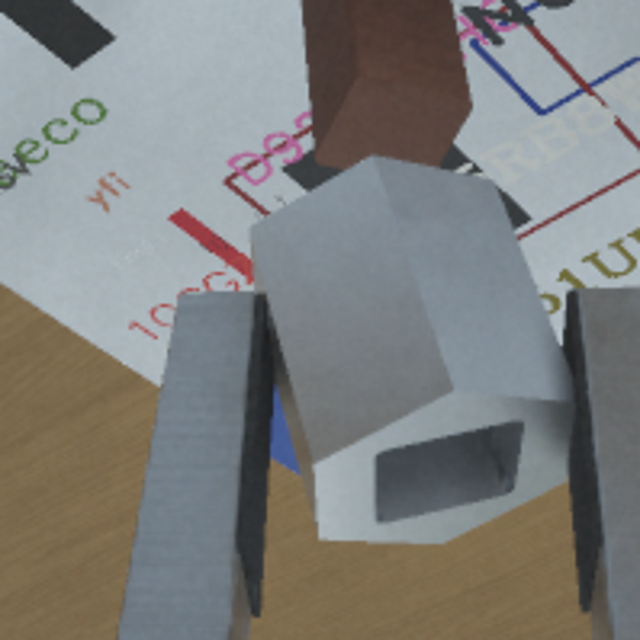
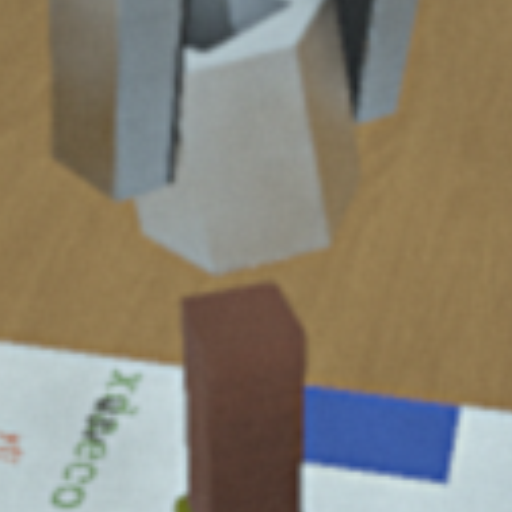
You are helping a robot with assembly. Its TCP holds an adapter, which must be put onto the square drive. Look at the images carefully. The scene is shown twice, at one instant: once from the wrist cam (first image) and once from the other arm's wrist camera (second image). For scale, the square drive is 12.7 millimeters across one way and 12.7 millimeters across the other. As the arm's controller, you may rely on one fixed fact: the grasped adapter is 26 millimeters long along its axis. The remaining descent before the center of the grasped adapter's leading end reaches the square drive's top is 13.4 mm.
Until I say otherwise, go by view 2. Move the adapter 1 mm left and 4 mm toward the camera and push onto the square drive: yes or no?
No. Tilt the adapter's rear end 10 degrees right and 3 degrees away from the camera, pivoting on its leading end. Roll it 23 degrees clockwise, as seen from its rear end. Then make that move, and push it straight on.
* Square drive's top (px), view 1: x=393, y=133
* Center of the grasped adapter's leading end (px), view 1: x=371, y=245
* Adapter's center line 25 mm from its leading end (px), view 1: x=444, y=464
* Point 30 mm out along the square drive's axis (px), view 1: x=427, y=367
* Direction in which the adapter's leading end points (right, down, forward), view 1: [-0.28, -0.76, 0.58]
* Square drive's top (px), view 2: x=242, y=317
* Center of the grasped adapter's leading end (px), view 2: x=253, y=208
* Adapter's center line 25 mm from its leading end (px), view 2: x=214, y=21
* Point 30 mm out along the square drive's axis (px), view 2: x=240, y=96
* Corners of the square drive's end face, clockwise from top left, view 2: x=178, y=298, x=275, y=280, x=308, y=336, x=207, y=356
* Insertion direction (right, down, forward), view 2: [0.01, 0.82, 0.57]
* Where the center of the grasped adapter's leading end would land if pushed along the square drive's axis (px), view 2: x=253, y=300
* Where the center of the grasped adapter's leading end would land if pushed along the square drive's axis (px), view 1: x=359, y=148
